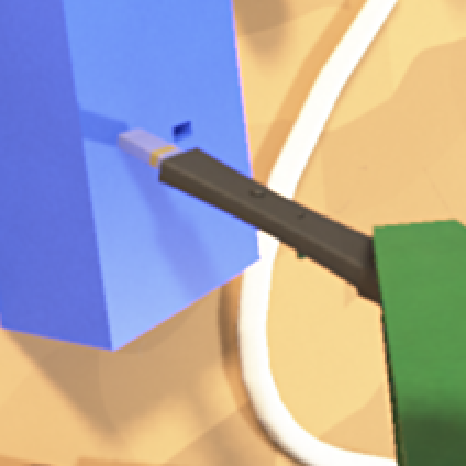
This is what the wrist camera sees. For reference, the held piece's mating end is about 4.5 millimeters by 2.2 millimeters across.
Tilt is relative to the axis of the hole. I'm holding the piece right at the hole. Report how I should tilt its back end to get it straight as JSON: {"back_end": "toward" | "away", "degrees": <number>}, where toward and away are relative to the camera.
{"back_end": "toward", "degrees": 2}
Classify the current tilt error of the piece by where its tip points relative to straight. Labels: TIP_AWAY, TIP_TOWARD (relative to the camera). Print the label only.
TIP_TOWARD
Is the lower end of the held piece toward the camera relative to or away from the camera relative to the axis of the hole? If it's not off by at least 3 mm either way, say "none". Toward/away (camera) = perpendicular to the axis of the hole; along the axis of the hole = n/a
toward
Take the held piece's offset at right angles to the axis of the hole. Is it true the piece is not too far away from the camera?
Yes
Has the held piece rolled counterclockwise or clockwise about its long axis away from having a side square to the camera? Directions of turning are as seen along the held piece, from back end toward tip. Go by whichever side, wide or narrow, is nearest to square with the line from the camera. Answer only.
counterclockwise
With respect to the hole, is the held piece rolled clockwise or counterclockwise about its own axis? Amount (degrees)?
Can't tell exactly from this view: somewhere between 24 degrees clockwise and 5 degrees counterclockwise. A closer look or another angle would help.
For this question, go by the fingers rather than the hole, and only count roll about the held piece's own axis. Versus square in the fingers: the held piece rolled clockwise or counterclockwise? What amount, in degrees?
Hard to tell from this view: probably between 7 degrees clockwise and 22 degrees counterclockwise. A closer look or another angle would help.
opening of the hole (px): x=182, y=131
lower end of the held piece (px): x=128, y=137
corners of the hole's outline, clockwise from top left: x=171, y=127, x=190, y=119, x=192, y=135, x=173, y=143
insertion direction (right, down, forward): [-0.81, -0.01, 0.59]
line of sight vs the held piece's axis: 53 degrees
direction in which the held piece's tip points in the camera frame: [-0.76, -0.34, 0.55]
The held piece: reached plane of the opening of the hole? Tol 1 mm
yes
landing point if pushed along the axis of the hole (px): x=124, y=137
